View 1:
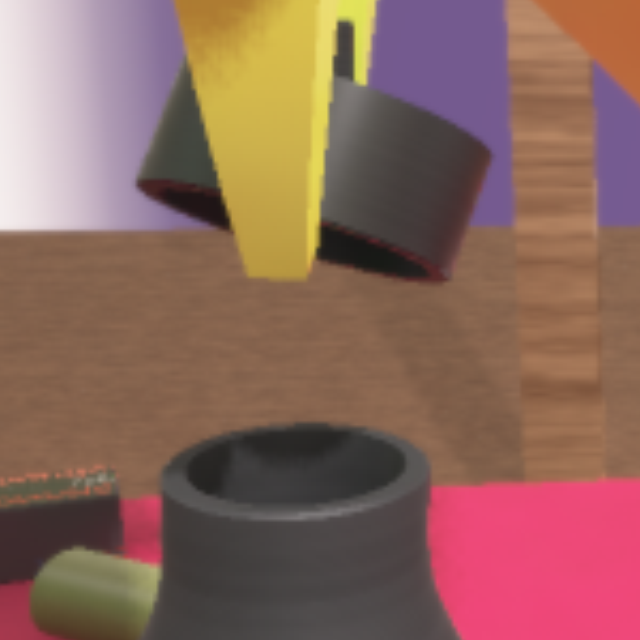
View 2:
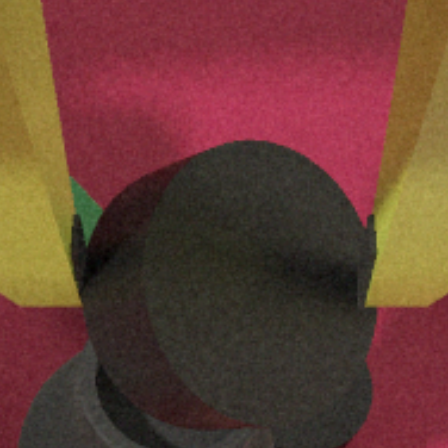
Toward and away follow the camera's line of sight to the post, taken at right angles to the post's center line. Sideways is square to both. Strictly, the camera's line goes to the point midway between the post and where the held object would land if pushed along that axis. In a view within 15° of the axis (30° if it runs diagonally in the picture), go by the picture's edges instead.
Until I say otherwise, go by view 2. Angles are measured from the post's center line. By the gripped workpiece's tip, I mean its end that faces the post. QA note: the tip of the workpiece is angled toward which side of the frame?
Left
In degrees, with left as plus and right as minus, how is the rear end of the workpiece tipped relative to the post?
-28°
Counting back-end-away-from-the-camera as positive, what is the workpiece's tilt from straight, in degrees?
-9 degrees
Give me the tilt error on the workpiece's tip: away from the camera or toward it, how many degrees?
Away from the camera, 9°
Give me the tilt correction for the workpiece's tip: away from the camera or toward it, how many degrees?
Toward the camera, 9°
